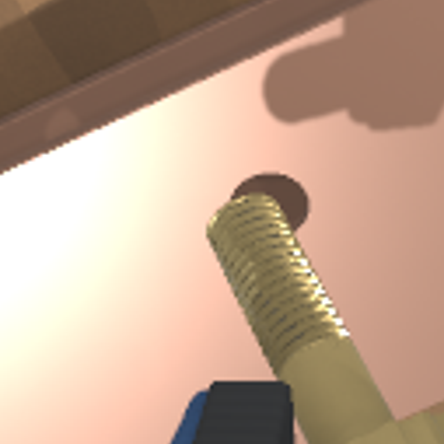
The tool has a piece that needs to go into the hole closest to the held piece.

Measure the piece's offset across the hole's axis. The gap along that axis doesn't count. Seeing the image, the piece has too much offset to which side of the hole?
The left
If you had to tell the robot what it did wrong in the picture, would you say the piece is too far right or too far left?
I'd say it's too far left.
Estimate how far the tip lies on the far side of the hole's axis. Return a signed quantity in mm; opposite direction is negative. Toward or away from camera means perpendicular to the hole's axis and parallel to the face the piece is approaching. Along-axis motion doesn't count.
-9
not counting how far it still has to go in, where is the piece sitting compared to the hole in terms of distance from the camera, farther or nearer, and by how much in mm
nearer, 9 mm
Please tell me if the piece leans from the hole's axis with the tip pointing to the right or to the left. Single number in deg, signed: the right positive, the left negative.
-23.0
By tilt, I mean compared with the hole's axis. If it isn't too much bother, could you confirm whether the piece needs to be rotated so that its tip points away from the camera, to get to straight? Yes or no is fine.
Yes
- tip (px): (241,219)
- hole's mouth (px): (269,206)
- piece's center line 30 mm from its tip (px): (340,409)
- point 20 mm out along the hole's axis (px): (268,292)
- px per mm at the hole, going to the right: 7.1
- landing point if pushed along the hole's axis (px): (245,150)
